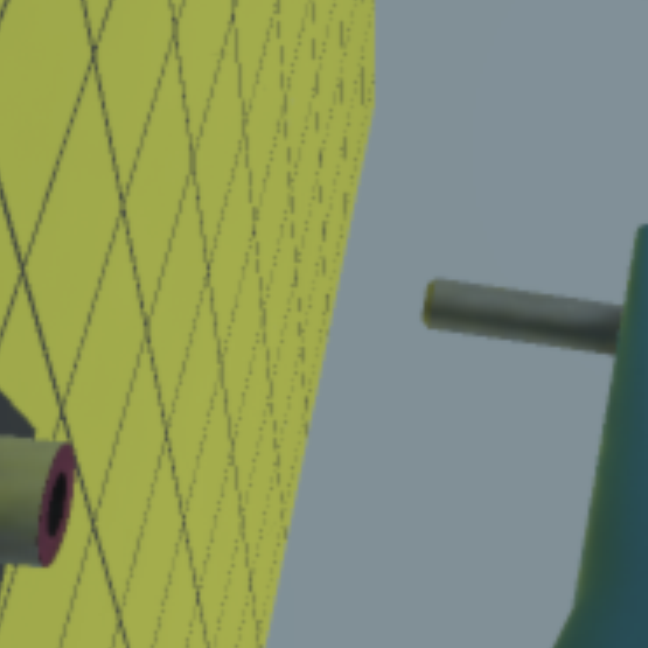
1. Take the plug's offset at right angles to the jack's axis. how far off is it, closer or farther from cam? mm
farther, 15.7 mm

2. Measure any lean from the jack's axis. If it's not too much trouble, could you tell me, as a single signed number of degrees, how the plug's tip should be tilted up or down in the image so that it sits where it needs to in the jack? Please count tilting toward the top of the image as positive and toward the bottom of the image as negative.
-2°

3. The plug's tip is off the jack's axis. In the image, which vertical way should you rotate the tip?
Down

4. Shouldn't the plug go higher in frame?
No

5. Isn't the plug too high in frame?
Yes
